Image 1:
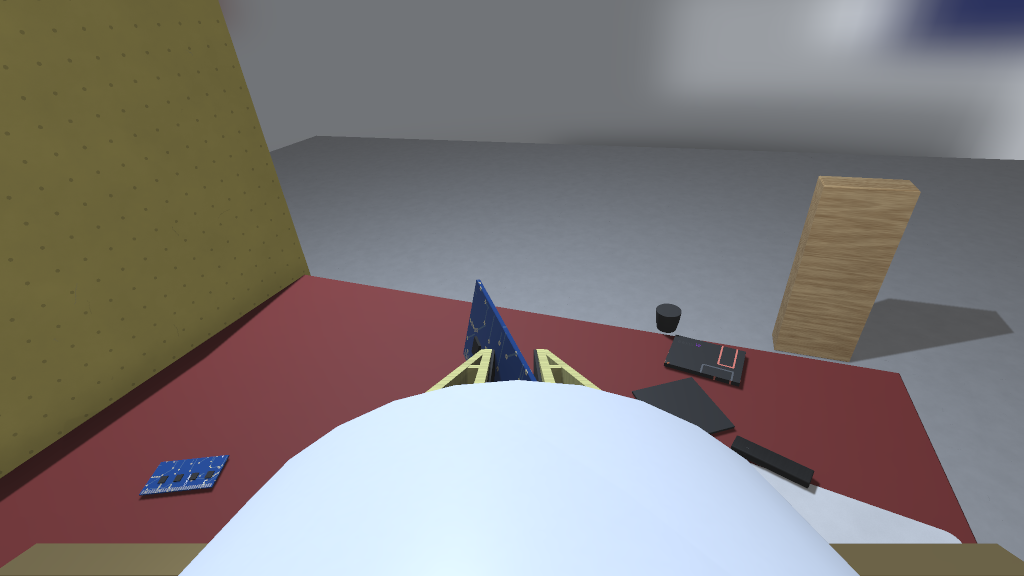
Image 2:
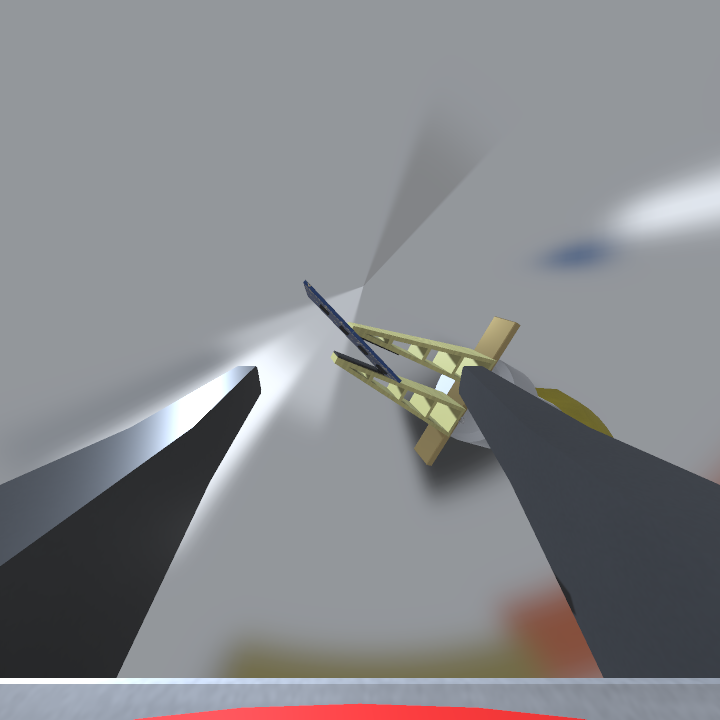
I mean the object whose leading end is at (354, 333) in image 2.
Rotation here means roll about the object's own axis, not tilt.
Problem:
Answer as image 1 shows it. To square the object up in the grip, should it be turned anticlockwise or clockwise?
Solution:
clockwise
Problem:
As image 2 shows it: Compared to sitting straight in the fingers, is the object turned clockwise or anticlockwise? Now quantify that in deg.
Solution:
clockwise, 19.9°
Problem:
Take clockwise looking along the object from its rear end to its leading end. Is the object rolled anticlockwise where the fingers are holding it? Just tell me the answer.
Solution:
yes
